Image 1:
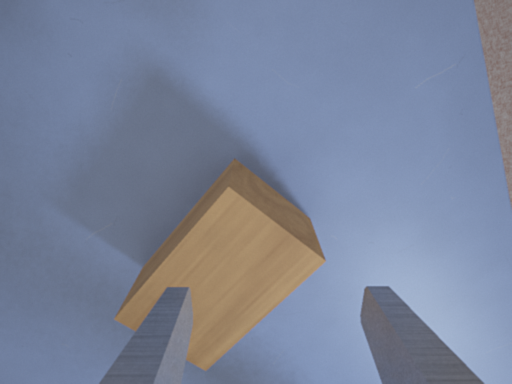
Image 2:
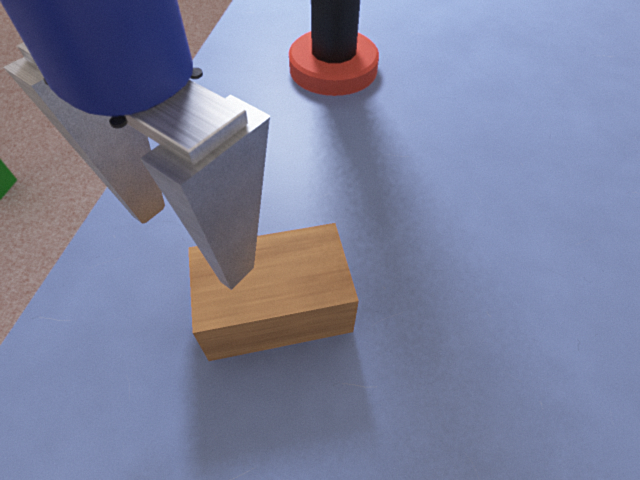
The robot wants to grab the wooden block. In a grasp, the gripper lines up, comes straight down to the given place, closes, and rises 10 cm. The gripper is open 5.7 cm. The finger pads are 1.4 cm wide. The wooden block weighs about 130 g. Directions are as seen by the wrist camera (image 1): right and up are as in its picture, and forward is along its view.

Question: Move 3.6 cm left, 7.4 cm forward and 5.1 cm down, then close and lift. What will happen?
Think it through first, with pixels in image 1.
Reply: Open fingertips: [156, 345] and [255, 344]
Their height above the table: 3.0 cm
Way in: clear.
The fingers overlap it by 1.3 cm from their tips.
They meet a corner or a slope.
That's too steep for friction to hold.
Answer: It slips out as the fingers close.

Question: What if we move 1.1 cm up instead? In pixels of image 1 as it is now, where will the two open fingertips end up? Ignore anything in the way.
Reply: [191, 270] and [362, 269]

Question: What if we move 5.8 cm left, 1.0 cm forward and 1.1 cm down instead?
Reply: [38, 324] and [194, 323]
